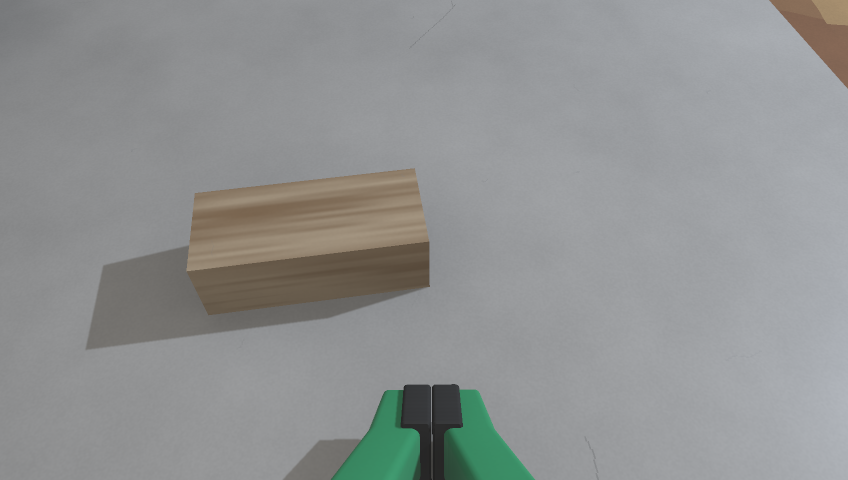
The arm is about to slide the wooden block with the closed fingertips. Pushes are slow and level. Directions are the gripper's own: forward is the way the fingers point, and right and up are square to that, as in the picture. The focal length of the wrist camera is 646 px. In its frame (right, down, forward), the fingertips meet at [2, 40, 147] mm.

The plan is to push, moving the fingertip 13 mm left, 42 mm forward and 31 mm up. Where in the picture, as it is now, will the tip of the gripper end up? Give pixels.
[381, 237]

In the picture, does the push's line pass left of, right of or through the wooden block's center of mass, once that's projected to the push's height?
Right of it

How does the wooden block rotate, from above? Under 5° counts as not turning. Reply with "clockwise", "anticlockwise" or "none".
anticlockwise
